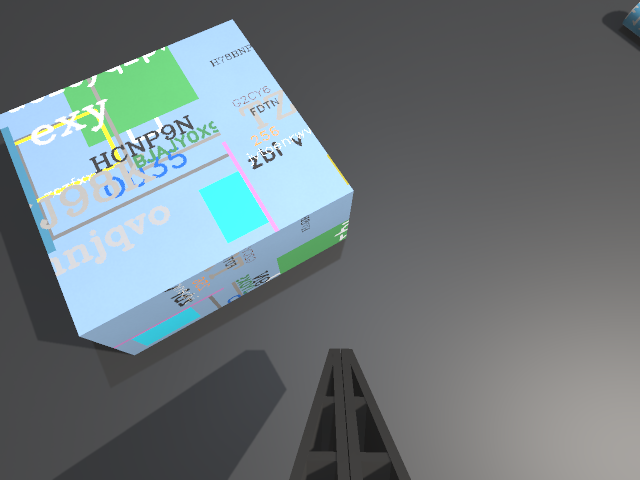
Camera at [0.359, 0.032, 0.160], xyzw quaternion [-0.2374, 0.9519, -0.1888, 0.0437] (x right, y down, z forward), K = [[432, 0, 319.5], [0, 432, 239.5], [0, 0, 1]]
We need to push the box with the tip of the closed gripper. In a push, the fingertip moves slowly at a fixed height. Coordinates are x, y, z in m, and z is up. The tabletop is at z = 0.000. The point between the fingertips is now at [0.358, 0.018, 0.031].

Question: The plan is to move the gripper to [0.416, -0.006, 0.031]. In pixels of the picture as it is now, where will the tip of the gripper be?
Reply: [217, 219]

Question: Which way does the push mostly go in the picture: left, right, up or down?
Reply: up

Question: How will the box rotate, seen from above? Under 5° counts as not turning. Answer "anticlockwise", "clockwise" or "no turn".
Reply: no turn

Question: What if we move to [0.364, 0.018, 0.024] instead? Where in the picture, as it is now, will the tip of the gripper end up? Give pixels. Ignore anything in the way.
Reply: [321, 364]

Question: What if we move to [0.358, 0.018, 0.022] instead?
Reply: [339, 376]

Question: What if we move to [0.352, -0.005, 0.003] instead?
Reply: [379, 329]

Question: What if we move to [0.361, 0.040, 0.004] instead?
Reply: [299, 436]
